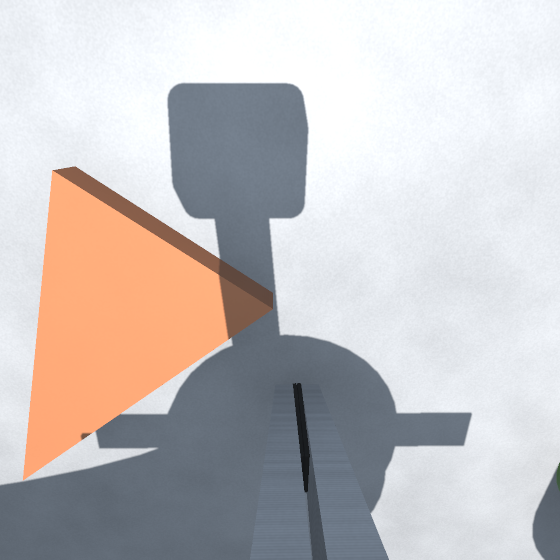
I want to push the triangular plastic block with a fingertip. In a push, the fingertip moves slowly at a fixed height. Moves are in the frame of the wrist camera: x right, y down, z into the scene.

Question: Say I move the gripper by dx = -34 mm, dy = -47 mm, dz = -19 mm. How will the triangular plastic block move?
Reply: It slides, and turns counterclockwise by about 30° (seen from above).

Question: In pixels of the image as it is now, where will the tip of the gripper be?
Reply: (191, 270)

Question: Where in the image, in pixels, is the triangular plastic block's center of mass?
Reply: (120, 327)

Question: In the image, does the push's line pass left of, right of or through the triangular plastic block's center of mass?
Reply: Right of it

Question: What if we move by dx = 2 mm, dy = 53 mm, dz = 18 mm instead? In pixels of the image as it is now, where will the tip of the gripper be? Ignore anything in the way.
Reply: (298, 514)

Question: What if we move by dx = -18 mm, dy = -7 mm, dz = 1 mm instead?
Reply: (248, 380)
